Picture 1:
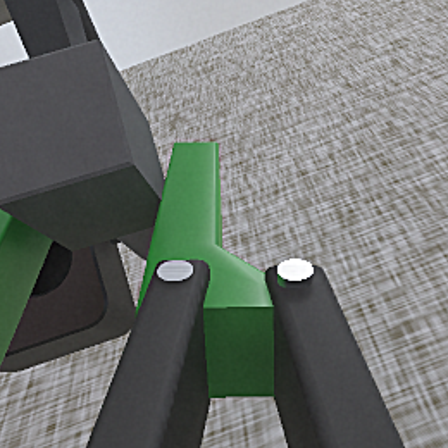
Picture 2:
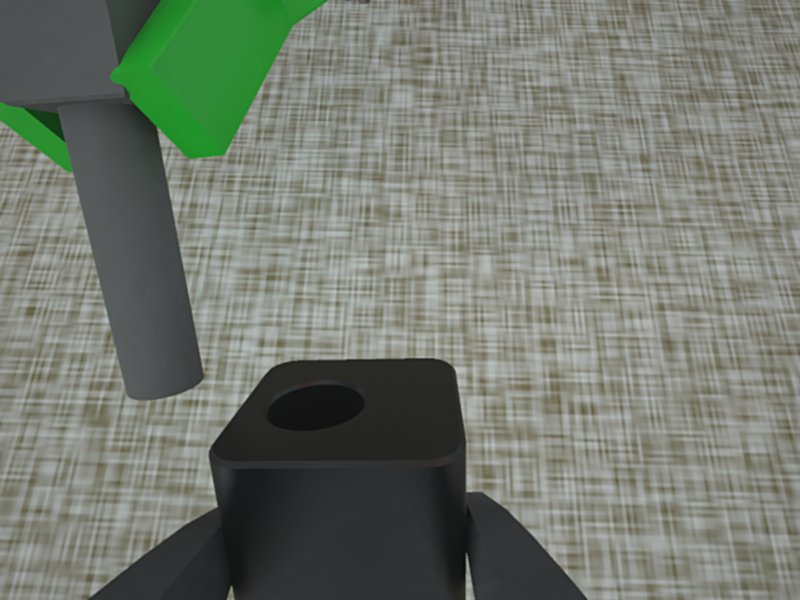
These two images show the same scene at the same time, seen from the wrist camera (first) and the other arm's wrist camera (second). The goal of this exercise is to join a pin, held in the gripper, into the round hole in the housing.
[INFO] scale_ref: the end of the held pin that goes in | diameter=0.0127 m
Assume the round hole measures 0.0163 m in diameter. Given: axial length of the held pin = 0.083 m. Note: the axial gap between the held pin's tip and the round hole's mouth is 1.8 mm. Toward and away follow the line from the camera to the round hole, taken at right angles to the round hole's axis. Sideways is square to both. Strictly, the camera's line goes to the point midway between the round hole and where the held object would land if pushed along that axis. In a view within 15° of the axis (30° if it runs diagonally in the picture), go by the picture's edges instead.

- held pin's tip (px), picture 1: (157, 234)
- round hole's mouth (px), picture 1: (33, 258)
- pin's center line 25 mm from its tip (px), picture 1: (136, 211)
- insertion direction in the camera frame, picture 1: [0.02, 0.22, 0.97]
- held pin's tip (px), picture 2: (166, 383)
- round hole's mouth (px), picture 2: (316, 402)
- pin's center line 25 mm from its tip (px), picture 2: (137, 246)
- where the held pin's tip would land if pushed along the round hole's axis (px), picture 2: (168, 392)
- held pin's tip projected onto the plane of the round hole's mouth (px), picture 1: (159, 236)

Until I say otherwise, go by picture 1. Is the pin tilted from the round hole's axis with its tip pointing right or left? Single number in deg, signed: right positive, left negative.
-1

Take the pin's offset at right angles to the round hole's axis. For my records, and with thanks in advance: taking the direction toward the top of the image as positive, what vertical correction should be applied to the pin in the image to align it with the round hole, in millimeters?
-5.0 mm

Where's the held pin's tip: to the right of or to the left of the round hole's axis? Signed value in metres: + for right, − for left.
+0.0281

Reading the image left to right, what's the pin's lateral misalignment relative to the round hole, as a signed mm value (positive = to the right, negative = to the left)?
+28.1 mm

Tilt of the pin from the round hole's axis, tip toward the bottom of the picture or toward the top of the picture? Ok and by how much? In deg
0°
